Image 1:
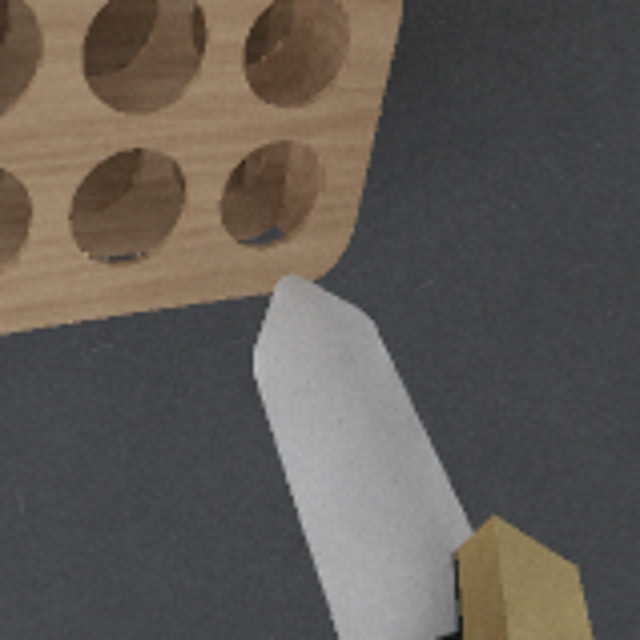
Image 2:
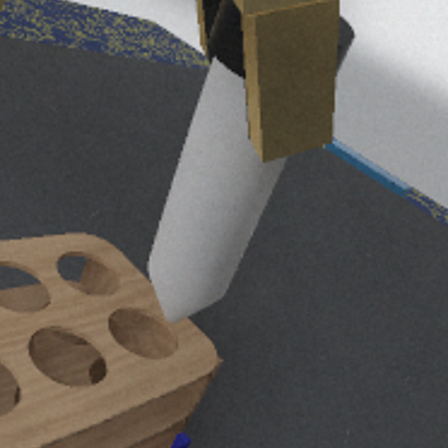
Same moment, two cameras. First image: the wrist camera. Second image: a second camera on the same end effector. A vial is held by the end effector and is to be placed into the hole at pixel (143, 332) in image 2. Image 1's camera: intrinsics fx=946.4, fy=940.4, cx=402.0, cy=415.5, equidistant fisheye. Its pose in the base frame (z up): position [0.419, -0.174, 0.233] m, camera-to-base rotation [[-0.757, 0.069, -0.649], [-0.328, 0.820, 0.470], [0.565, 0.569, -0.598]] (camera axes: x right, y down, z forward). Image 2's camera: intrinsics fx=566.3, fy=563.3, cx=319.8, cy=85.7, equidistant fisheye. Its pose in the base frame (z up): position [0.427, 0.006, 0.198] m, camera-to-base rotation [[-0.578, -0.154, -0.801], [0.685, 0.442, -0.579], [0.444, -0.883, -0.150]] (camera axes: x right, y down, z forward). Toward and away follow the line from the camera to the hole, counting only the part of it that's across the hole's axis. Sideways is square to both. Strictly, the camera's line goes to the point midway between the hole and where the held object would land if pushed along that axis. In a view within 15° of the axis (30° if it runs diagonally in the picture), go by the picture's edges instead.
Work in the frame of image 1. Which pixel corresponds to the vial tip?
(290, 286)
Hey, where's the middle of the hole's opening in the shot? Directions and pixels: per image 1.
(274, 195)
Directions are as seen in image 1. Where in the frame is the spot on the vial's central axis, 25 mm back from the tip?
(318, 359)
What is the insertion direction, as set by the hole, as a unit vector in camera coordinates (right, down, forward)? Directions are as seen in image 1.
[-0.56, -0.57, 0.60]
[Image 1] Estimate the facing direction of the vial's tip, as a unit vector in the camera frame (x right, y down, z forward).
[-0.31, -0.67, 0.67]
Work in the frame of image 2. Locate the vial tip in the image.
(173, 314)
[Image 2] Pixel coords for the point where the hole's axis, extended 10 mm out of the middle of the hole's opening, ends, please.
(152, 313)
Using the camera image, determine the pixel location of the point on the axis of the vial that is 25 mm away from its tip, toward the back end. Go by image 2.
(190, 268)
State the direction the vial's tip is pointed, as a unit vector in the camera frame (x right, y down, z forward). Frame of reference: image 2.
[-0.37, 0.83, 0.42]
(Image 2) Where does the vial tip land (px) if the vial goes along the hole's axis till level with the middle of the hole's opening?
(153, 357)
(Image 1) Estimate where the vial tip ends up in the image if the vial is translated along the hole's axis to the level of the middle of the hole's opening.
(245, 243)
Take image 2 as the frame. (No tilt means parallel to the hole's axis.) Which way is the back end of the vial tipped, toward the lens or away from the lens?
Toward the lens
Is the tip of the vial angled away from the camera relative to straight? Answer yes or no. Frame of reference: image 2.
yes
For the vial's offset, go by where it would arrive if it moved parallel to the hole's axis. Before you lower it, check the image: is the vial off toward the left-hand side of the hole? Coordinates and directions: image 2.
No
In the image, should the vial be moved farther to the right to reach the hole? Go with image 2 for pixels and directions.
No
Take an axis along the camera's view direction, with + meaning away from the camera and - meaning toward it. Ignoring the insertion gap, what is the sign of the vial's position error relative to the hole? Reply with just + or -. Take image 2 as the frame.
-
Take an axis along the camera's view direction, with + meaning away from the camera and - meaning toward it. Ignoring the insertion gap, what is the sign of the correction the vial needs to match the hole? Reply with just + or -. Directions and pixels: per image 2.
+
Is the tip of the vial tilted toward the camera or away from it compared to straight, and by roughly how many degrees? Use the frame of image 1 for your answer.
Away from the camera, 8°
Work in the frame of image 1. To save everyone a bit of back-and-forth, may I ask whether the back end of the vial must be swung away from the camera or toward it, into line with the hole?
Away
